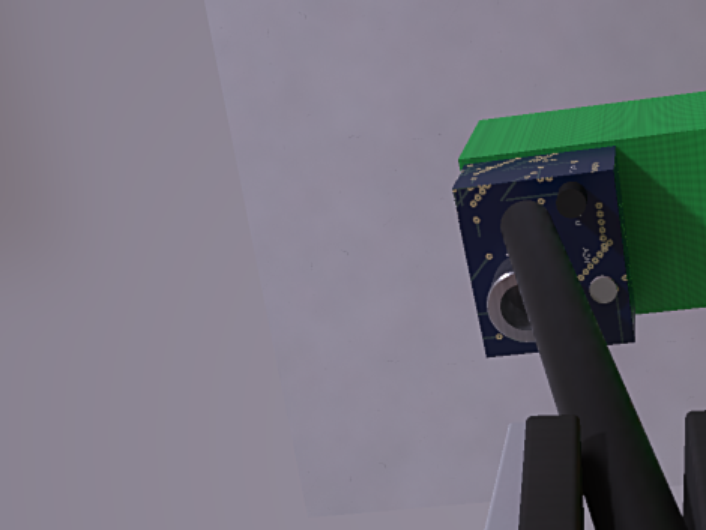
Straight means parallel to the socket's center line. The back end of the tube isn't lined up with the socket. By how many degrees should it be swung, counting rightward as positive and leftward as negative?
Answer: -13.1°
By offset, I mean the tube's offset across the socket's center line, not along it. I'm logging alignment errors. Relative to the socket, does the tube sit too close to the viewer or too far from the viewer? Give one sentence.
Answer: It sits too close to the viewer.
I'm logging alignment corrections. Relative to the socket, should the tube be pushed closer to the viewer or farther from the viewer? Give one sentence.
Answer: It should be pushed farther from the viewer.
